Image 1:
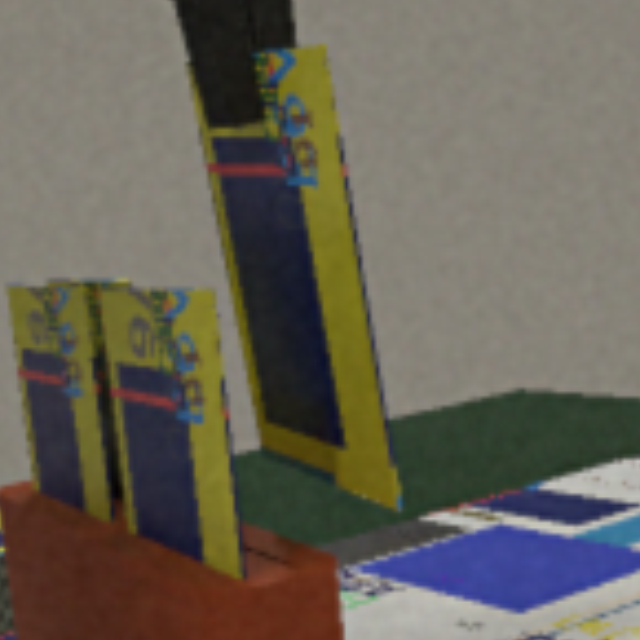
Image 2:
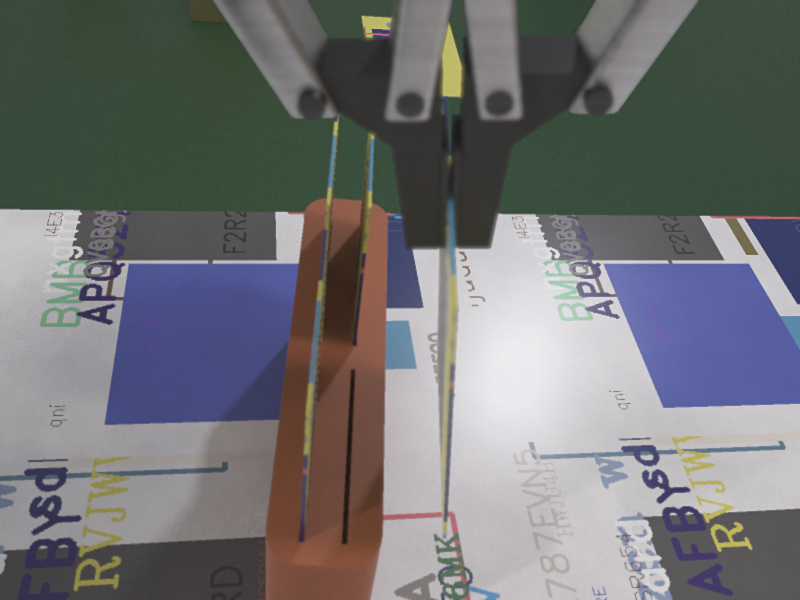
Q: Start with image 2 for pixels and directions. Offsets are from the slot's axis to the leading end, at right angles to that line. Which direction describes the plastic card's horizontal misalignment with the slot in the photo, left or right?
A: Right
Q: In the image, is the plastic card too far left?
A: No
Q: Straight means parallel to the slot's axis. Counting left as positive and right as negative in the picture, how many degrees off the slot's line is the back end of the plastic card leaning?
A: 7°
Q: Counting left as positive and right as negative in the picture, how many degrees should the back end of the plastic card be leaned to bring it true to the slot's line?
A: -7°
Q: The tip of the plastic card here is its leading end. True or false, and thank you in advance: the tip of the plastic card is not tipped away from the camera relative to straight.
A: False
